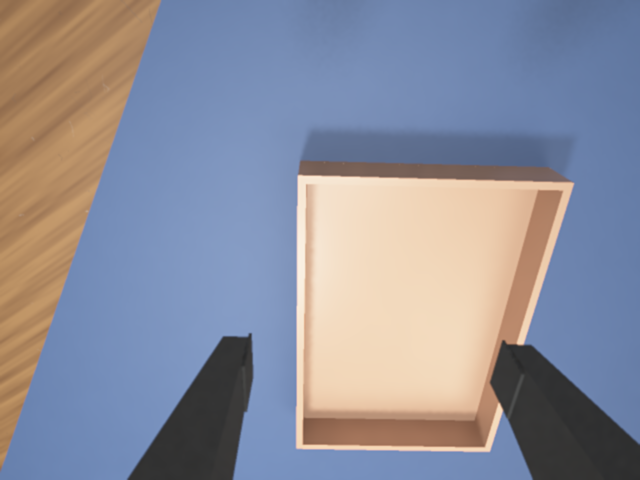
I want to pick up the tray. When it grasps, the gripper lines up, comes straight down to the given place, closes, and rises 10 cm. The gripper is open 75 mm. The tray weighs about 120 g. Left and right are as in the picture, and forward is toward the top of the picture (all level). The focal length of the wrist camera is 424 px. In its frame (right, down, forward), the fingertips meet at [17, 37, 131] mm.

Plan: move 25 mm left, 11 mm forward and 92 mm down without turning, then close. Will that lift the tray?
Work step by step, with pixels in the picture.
Open fingertips: [226, 207] and [380, 212]
Their height above the table: 30 mm
Way in: clear.
Between the pads: nothing. They close 4 mm short of it.
Answer: No
